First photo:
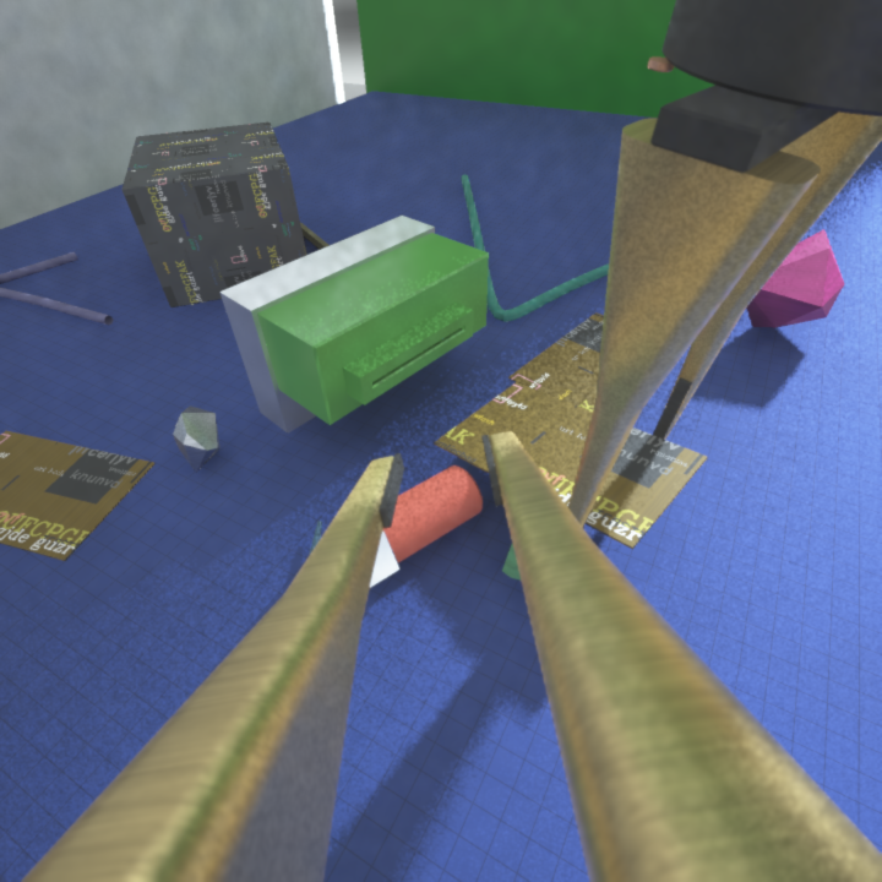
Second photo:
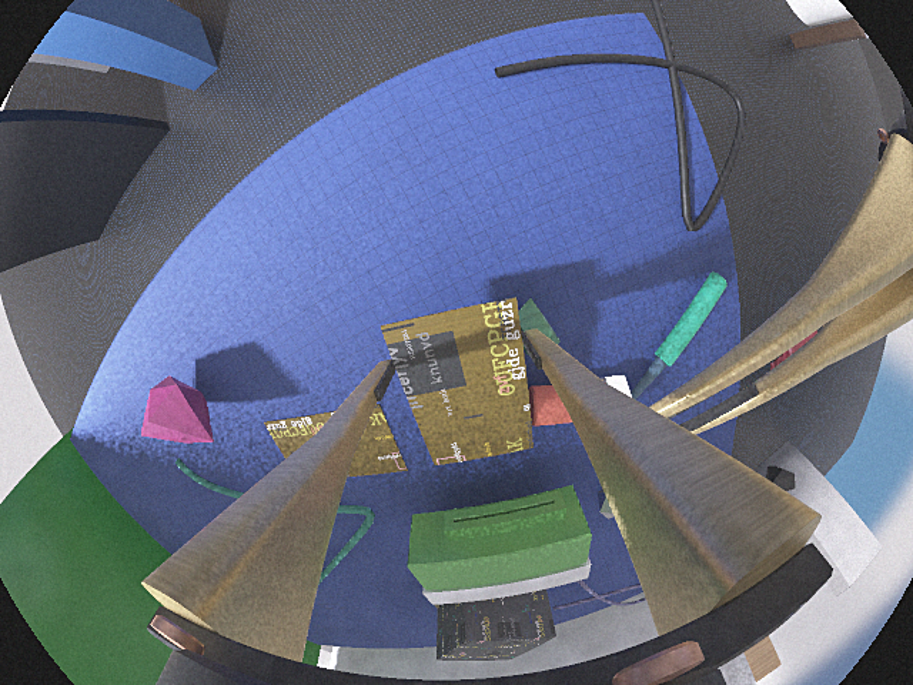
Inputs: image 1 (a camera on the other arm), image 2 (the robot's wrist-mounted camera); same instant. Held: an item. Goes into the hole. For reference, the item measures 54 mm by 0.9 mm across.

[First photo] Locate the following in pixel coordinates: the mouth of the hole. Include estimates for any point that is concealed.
x=421, y=354
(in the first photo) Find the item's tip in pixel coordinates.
x=477, y=411
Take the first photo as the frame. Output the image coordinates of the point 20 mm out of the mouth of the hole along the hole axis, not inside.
x=457, y=373
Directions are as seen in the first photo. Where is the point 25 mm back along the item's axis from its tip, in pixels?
x=525, y=432
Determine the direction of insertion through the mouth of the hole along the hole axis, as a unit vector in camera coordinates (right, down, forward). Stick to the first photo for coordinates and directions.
[-0.73, -0.45, 0.51]
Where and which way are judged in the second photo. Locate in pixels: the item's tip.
x=483, y=457
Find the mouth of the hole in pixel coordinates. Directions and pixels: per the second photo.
x=503, y=512
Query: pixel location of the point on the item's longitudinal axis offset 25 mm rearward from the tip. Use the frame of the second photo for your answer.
x=475, y=425
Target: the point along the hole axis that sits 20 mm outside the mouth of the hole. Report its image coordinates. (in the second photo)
x=498, y=490
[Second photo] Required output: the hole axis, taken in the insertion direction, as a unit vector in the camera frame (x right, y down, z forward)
[0.22, 0.90, 0.39]
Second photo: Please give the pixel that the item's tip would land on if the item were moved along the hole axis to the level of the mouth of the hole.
x=491, y=488
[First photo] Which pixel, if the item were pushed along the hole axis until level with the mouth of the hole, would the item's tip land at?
x=431, y=385
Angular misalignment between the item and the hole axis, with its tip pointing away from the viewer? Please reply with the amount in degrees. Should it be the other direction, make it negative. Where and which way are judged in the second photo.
6
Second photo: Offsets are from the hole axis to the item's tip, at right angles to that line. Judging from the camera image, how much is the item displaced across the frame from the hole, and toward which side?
4 mm toward the left
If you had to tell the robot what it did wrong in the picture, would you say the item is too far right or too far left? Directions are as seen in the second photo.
I'd say it's too far left.
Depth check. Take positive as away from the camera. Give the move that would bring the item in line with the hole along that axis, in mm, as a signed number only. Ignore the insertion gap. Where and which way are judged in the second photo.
-19
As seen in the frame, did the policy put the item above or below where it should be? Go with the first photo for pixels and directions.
Below
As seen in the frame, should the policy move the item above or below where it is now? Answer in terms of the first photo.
Above
